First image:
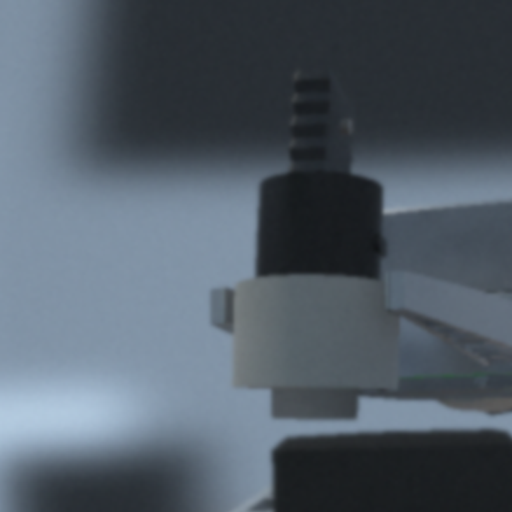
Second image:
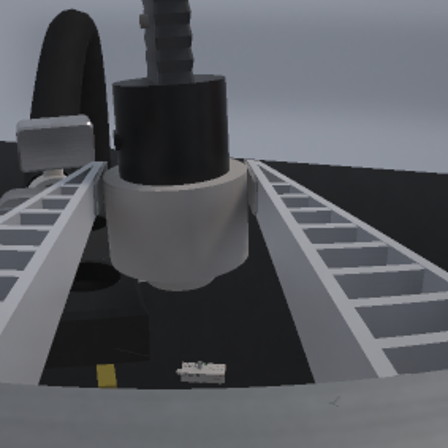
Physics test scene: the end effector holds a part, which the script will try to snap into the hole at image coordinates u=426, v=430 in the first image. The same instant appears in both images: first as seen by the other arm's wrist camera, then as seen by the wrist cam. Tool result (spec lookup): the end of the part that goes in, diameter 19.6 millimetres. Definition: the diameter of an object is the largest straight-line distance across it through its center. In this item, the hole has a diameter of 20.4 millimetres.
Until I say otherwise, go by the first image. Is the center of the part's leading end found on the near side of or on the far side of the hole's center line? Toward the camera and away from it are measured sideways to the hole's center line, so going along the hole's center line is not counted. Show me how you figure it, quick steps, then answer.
The first image: leading end at [314, 418], hole at [426, 430]
The second image: leading end at [181, 275], hole at [85, 275]
Let g be the gap along the axis, d the offset away from the first image's camera, and s the offset to the right in the first image
s ≈ -23.9 mm
In the first image it looks 3.2 mm out along the axis: 1.0 g = 3.2
In the second image it looks -2.1 mm out along the axis: 0.9 g - 0.42 d - 0.06 s = -2.1
Solving: g = 3.2 mm, d = 15.3 mm
Final answer: far side

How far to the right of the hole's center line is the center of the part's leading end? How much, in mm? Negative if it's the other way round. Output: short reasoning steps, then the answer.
Leading end at [314, 418], hole at [426, 430]
Gap along the axis ≈ 3.2 mm
Pushed straight in, it lands at [314, 433]
Its miss has a component of 111.7 px left
Scale that way ≈ 4.68 px/mm
Offset = 111.7 / 4.68 = 23.9 mm
Final answer: -23.9

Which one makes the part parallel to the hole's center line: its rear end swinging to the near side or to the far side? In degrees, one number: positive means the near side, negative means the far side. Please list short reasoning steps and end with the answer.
If it were straight, the part would be seen about 91° from end-on
It's seen about 89° from end-on
Its rear end leans 91 - 89 = 2° to the near side, so its leading end points to the far side
Final answer: -2
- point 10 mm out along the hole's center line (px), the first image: [425, 381]
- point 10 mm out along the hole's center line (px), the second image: [83, 243]
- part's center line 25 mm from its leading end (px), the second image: [175, 187]
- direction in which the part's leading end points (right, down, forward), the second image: [0.06, 0.97, 0.21]
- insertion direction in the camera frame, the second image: [0.01, 0.97, 0.23]
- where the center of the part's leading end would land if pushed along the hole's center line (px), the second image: [181, 286]

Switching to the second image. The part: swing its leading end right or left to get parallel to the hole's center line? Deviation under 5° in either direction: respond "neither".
neither

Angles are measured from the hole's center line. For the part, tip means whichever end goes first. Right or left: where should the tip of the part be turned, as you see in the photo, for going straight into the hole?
left
